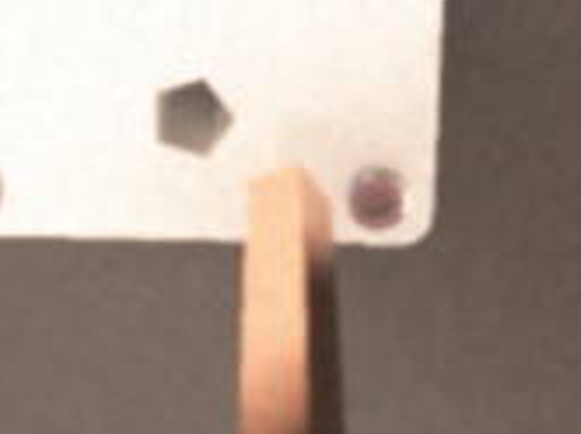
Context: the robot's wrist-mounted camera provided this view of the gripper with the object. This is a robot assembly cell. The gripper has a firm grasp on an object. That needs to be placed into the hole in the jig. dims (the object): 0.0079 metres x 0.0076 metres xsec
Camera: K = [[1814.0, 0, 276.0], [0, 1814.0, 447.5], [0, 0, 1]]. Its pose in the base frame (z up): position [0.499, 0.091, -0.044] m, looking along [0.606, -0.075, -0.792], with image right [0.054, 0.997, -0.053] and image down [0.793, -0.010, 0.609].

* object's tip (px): (286, 201)
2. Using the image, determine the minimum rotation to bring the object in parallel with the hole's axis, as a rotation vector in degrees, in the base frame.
[3, 0, 0]
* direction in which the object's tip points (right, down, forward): [0.00, -0.52, 0.85]
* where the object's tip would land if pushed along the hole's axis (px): (293, 136)
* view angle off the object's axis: 24°
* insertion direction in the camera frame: [0.05, -0.53, 0.85]
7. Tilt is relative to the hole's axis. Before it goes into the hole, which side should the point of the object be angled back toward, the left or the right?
It should be angled back toward the right.
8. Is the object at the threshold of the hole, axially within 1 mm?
no
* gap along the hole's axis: 15.5 mm
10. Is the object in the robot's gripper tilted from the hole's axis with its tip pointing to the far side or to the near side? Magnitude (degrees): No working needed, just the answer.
far side, 1°
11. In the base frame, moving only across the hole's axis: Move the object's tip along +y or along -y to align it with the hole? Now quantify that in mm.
-y, 10.1 mm
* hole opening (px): (191, 118)
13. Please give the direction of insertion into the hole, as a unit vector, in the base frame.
[0.10, 0.00, -1.00]
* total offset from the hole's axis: 10.3 mm
